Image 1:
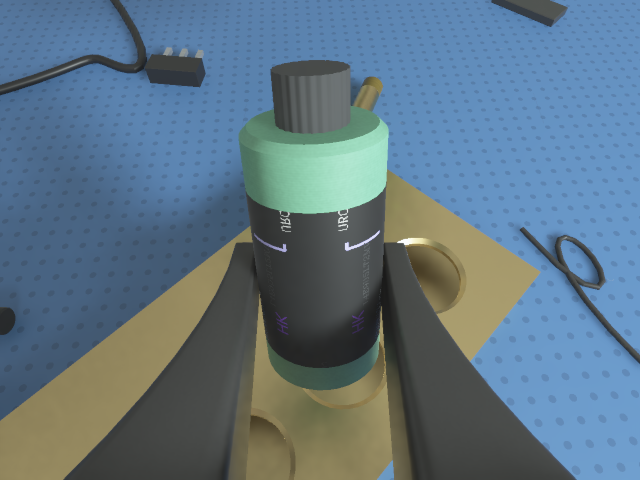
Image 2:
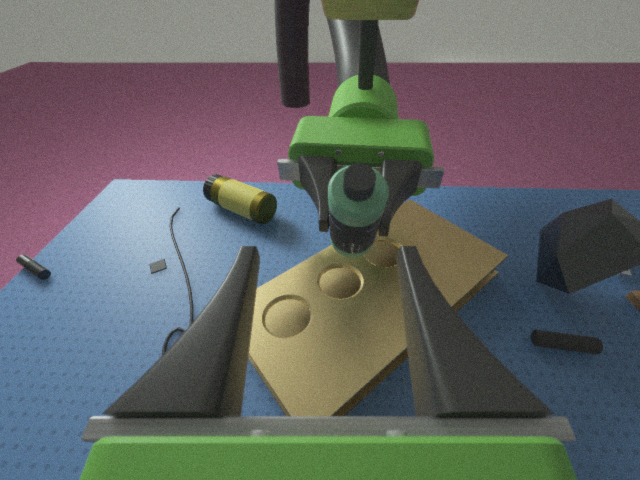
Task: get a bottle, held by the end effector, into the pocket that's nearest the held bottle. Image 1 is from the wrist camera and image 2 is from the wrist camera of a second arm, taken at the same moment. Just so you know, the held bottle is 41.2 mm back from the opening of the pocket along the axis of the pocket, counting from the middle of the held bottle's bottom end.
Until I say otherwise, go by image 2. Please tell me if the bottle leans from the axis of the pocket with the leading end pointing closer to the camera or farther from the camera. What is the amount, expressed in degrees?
25° farther
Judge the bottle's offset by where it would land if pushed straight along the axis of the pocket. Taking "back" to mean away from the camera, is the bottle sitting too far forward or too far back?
too far back
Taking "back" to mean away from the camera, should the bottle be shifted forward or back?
forward
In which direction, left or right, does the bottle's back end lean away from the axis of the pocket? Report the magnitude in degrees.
1° right
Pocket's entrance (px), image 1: [341, 358]
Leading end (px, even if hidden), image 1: [323, 350]
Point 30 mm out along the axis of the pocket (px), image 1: [345, 330]
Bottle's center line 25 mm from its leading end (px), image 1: [320, 288]
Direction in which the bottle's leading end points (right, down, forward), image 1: [0.04, 0.85, 0.53]
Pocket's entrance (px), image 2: [340, 280]
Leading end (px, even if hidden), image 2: [352, 237]
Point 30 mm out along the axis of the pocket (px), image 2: [340, 256]
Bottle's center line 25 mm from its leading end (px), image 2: [353, 224]
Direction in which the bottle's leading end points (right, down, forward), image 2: [0.02, 0.36, 0.93]
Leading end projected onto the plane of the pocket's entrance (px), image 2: [350, 271]
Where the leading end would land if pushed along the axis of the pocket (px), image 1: [322, 385]
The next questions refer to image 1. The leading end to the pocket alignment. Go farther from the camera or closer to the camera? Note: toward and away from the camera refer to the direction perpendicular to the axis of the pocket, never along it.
Farther
